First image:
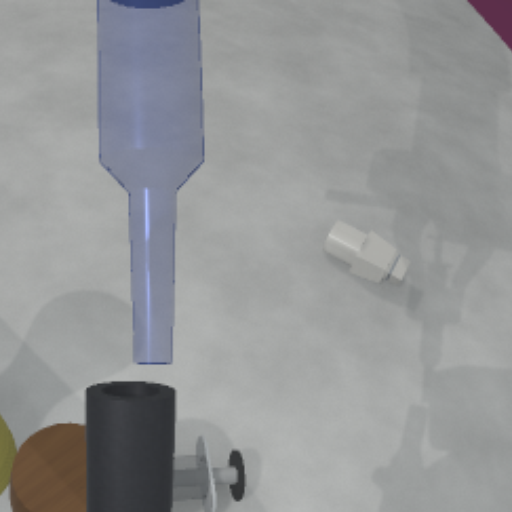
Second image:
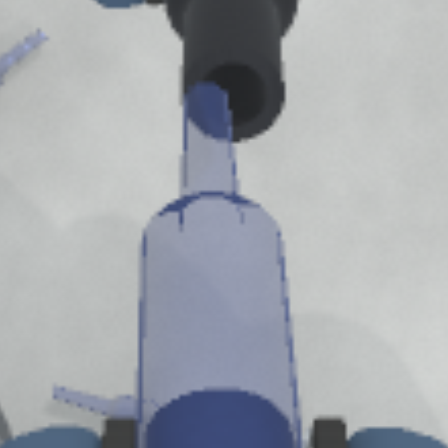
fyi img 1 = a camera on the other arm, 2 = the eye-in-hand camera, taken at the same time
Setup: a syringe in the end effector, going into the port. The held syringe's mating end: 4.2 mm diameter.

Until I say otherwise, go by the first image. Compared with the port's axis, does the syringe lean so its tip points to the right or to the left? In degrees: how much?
right, 1 degree
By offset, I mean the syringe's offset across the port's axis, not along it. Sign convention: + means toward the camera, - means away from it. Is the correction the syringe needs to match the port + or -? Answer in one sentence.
The correction is -.
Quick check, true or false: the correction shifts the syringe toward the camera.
False
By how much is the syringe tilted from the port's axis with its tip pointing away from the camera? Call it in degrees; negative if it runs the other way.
-8
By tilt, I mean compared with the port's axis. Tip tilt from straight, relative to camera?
8° toward the camera.
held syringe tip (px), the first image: (153, 363)
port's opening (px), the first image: (130, 390)
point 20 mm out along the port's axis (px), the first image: (132, 170)
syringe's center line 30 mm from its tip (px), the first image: (149, 46)
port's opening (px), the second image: (232, 94)
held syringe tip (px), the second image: (206, 101)
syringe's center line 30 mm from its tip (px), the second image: (216, 367)
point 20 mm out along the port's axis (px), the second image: (234, 217)
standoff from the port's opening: 2.7 mm
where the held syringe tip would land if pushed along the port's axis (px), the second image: (206, 87)
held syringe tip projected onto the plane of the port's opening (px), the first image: (152, 392)
